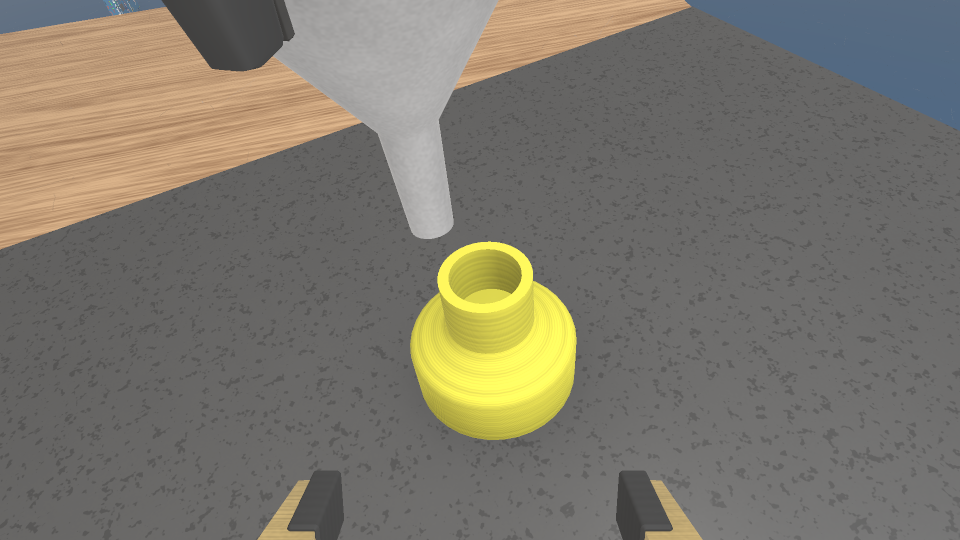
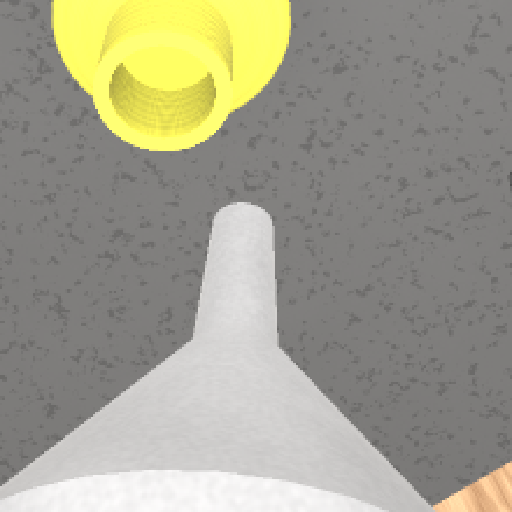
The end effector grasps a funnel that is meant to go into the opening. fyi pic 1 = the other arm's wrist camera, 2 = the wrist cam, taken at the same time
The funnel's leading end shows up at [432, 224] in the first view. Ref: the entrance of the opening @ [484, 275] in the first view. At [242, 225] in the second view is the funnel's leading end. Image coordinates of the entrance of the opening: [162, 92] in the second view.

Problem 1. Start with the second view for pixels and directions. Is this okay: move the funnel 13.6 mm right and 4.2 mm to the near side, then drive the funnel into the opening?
Not yet. That move goes the wrong way. Tilt the funnel's tail end 3.2 degrees right and 3.9 degrees to the near side, pivoting on its tip. Shift the funnel 13.6 mm left and 4.2 mm to the near side. Then slide it straight in.
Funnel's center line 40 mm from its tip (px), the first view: [382, 20]
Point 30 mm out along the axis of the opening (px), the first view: [473, 180]
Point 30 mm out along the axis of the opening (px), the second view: [149, 204]
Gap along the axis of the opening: 28.6 mm
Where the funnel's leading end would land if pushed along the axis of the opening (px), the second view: [240, 117]
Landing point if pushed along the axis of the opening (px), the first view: [450, 313]
